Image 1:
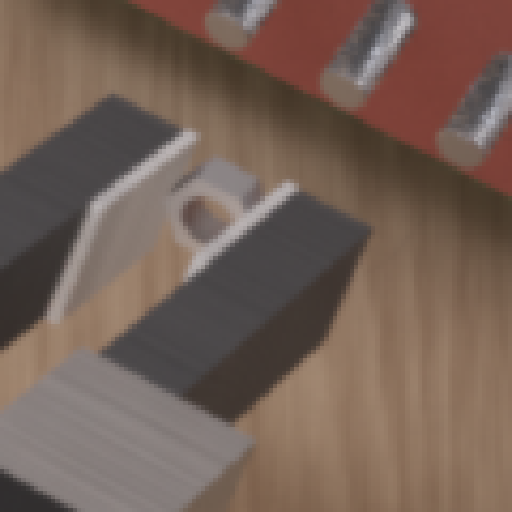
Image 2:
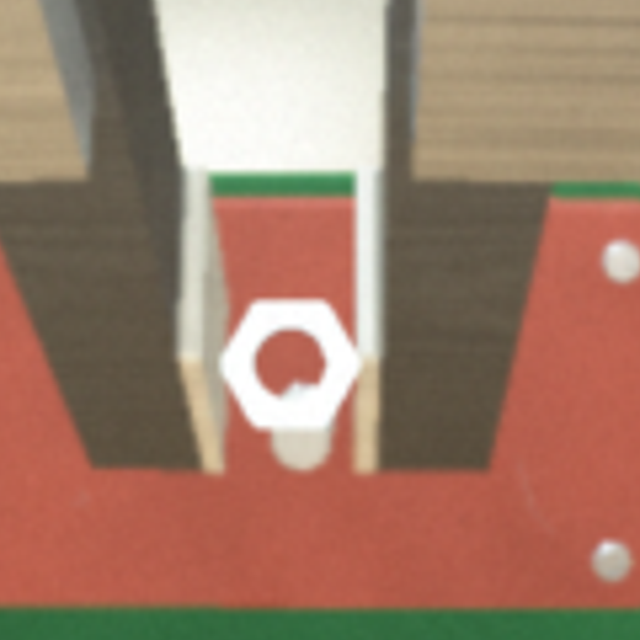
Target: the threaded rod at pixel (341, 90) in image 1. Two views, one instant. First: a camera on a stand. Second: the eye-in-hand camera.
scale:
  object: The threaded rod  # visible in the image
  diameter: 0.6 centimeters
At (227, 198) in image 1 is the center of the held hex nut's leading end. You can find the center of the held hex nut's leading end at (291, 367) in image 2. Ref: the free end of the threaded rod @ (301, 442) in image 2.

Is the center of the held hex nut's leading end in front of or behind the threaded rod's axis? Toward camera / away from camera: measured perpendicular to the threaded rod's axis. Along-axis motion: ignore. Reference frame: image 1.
in front
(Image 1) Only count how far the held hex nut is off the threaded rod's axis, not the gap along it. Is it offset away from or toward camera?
Toward
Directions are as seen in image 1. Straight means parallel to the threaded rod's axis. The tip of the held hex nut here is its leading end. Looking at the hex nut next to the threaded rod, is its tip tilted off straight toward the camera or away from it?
Its tip is tilted off away from the camera.
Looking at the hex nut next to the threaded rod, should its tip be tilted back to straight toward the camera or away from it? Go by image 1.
Its tip should be tilted back toward the camera.
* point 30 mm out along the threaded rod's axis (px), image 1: (216, 265)
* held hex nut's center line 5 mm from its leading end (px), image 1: (208, 221)
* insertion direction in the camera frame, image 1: [0.54, -0.63, 0.56]
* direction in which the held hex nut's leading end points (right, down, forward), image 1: [0.51, -0.46, 0.73]
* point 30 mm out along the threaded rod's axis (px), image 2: (292, 522)
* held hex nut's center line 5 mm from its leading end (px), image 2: (290, 364)
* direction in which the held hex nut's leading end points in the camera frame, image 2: [0.01, -0.03, 1.00]
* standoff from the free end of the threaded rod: 31 mm
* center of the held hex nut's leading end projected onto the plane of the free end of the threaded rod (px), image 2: (300, 305)
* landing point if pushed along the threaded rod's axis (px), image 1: (358, 16)
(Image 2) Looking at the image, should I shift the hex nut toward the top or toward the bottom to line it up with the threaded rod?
Shift it toward the bottom of the image.
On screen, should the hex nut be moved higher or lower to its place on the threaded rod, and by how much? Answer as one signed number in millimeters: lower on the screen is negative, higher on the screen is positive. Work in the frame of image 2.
-14 mm
